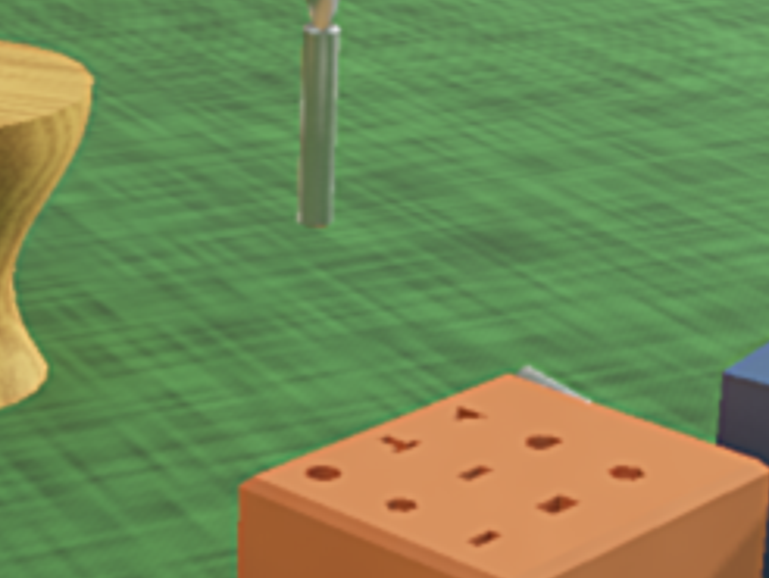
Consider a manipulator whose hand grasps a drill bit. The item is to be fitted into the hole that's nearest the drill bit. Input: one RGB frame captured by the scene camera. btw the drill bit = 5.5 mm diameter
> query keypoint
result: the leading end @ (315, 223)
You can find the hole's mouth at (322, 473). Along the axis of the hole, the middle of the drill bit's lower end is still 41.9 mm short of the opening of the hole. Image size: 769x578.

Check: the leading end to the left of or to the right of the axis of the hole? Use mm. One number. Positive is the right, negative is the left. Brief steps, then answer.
Leading end at (315, 223), hole at (322, 473)
Gap along the axis ≈ 41.9 mm
Pushed straight in, it lands at (308, 470)
Its miss has a component of 14.3 px to the left
Scale that way ≈ 6.22 px/mm
Offset = 14.3 / 6.22 = 2.3 mm
=> -2.3
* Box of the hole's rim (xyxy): [303, 465, 341, 480]
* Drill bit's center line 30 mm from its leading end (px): (320, 35)
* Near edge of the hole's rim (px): (322, 480)
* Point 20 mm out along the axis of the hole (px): (325, 357)
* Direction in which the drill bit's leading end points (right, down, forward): [-0.01, 0.93, 0.38]
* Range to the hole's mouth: 42.5 cm
